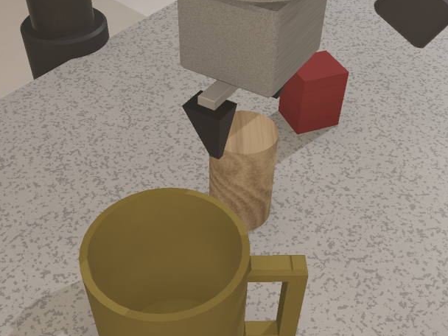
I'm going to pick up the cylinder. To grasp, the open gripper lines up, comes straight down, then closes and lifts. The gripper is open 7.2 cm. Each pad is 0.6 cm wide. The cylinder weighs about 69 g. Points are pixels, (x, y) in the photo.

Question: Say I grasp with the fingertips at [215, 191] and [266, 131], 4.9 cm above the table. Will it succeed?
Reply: Yes
